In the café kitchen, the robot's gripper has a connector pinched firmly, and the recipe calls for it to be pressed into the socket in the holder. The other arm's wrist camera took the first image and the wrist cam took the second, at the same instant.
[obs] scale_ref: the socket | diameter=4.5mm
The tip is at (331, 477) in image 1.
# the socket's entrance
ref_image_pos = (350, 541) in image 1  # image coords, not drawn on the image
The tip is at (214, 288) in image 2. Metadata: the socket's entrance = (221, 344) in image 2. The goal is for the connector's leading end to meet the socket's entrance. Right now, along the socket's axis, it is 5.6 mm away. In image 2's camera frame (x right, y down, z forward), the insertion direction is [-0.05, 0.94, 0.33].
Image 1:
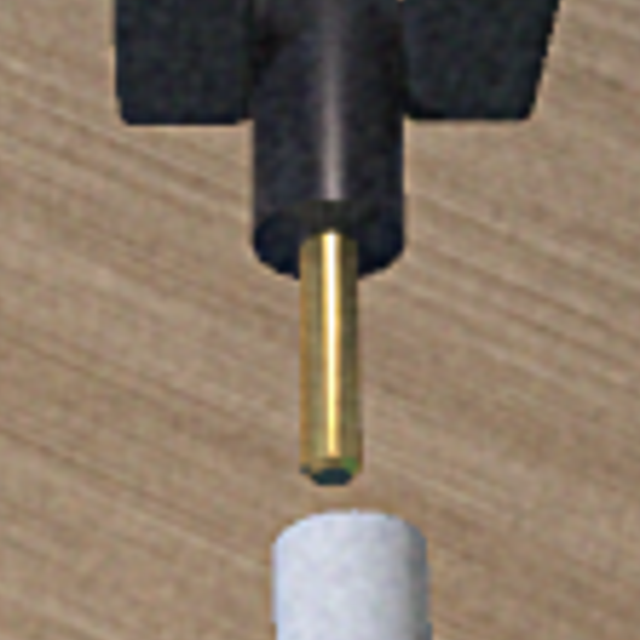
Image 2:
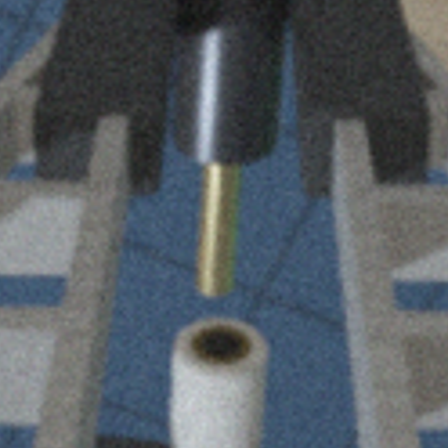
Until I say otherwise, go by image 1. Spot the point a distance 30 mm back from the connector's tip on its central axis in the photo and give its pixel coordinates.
(327, 98)
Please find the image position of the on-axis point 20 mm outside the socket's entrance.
(342, 277)
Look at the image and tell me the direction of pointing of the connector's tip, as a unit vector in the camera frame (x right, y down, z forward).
[0.02, 0.92, -0.40]
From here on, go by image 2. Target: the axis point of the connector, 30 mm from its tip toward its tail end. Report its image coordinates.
(232, 28)
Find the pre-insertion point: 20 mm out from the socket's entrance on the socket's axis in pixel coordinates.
(230, 175)
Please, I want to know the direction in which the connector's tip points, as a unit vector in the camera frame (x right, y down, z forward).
[-0.07, 0.93, 0.37]
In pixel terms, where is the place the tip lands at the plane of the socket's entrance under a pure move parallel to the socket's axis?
(212, 333)
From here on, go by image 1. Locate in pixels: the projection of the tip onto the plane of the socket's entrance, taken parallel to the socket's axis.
(333, 554)
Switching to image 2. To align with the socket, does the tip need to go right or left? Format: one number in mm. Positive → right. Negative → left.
1
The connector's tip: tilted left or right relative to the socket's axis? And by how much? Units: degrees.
left, 1°
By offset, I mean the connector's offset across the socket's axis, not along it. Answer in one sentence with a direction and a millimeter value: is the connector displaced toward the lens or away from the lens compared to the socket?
It is displaced 2 mm away from the lens.
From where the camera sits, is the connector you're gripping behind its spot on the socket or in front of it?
Behind
